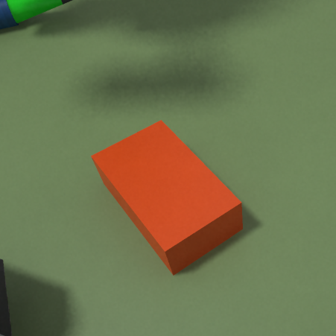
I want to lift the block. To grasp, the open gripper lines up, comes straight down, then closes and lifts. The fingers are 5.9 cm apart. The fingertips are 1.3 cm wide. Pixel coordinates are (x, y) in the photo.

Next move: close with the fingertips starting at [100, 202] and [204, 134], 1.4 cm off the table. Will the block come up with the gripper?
Yes.
